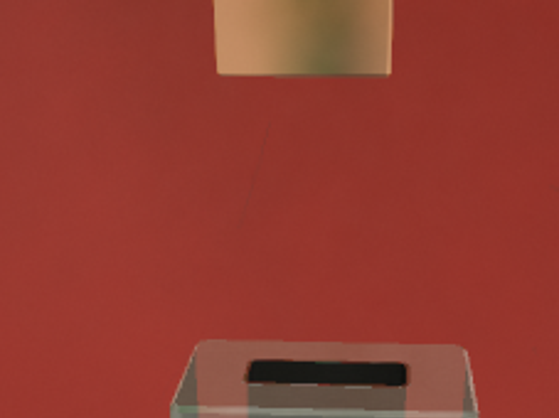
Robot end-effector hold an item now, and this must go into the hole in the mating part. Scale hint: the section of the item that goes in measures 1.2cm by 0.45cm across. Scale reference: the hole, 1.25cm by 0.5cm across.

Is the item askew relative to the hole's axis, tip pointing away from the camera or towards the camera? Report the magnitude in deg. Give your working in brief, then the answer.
If it were straight, the item would be seen about 83° from end-on
It's seen about 81° from end-on
Its tail end leans 83 - 81 = 2° towards the camera, so its tip points away from the camera
Answer: Away, 2°

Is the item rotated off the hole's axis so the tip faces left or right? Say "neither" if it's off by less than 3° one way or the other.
neither

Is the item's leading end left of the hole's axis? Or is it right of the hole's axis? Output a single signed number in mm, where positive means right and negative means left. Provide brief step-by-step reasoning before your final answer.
Tip at (305, 72), hole at (327, 373)
Gap along the axis ≈ 22.2 mm
Pushed straight in, it lands at (306, 372)
Its miss has a component of 21.4 px left
Scale that way ≈ 12.57 px/mm
Offset = 21.4 / 12.57 = 1.7 mm
Answer: -1.7

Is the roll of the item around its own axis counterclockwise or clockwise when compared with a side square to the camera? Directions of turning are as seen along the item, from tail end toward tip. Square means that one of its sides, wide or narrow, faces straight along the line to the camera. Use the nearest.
Clockwise
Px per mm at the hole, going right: 12.6
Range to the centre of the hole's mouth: 9.3 cm
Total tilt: 2°
